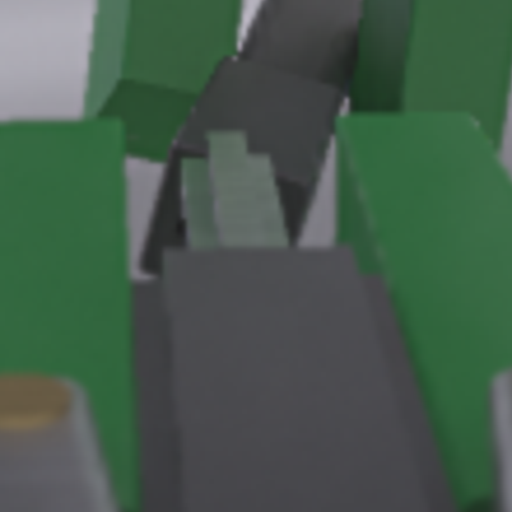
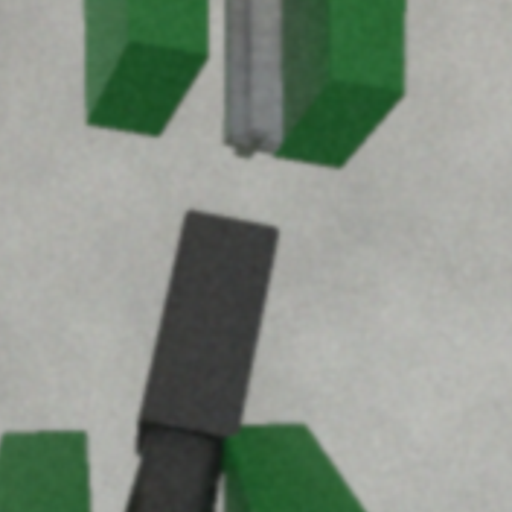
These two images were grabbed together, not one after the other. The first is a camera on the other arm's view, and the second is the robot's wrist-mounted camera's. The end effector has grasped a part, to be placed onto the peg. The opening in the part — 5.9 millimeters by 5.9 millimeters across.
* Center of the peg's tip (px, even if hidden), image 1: x=225, y=171
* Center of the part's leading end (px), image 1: x=222, y=228
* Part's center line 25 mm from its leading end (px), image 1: x=269, y=124
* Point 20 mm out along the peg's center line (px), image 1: x=210, y=84
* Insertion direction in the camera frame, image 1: [0.05, 0.28, -0.96]
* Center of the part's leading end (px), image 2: x=229, y=239
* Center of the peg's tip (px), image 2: x=252, y=148
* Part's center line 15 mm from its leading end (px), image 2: x=201, y=372
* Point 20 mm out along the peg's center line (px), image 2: x=253, y=334
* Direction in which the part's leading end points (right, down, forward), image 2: [0.21, -0.90, 0.38]
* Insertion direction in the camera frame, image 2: [0.02, -0.94, 0.35]
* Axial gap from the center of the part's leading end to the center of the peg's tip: 7 mm
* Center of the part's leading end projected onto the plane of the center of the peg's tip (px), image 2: x=229, y=177
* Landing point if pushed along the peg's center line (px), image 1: x=228, y=265
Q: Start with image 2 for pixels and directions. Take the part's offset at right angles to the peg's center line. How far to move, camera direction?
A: 6 mm toward the camera.
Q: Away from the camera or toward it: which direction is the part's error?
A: Away from the camera.
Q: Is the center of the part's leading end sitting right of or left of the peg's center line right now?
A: Left
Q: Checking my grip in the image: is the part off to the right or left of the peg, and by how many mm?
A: Left, 2 mm
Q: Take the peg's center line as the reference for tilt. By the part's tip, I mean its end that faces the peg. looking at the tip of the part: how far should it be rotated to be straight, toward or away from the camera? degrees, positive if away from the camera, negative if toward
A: -3°
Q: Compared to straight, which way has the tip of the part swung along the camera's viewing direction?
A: Away from the camera
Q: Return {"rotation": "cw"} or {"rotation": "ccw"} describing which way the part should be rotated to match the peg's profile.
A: {"rotation": "cw"}
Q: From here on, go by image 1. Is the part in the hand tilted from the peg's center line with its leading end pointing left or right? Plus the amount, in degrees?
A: Left, 11°
